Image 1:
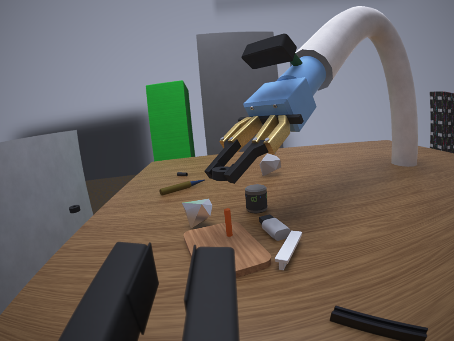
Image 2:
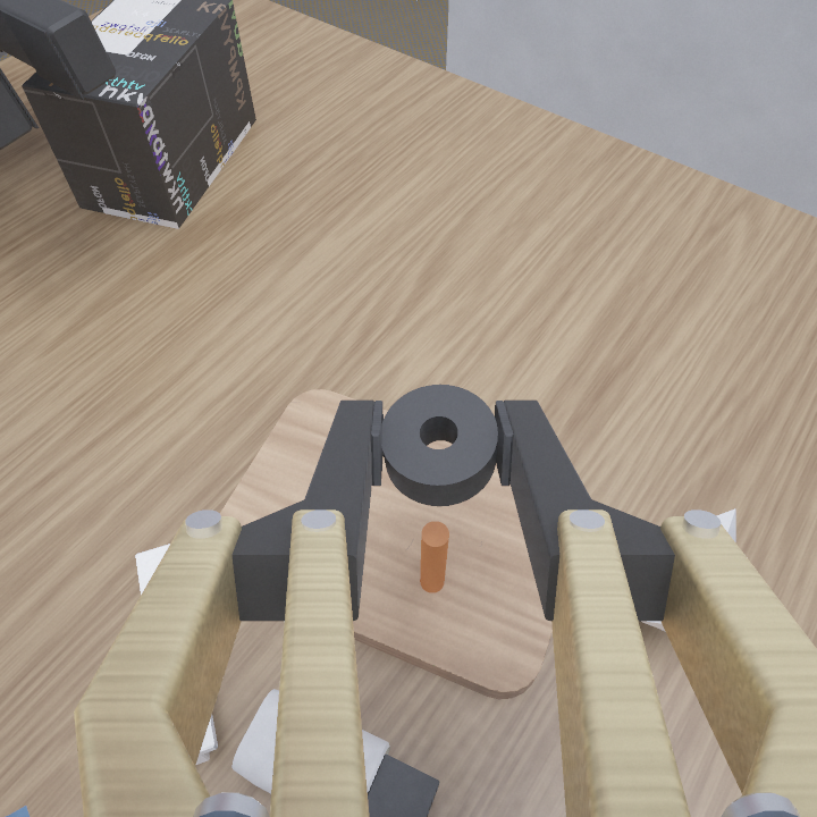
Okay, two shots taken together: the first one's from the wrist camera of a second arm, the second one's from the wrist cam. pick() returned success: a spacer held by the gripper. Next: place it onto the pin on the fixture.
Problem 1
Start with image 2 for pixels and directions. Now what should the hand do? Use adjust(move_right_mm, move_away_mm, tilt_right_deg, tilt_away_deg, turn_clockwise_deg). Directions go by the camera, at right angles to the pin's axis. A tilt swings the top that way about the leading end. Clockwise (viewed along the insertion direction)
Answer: adjust(0.0, -1.0, 4, 2, 0)
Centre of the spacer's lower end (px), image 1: (223, 177)
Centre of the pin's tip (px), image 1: (227, 209)
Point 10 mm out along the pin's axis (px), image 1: (226, 200)
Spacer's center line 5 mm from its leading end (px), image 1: (223, 173)
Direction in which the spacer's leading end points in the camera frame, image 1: [0.02, 0.96, 0.27]
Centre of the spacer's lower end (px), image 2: (440, 456)
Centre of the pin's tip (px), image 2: (435, 533)
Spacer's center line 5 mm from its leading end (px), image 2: (439, 443)
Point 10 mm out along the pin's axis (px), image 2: (436, 514)
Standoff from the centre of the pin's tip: 33.5 mm
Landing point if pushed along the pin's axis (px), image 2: (435, 530)
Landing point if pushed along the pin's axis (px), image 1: (226, 209)
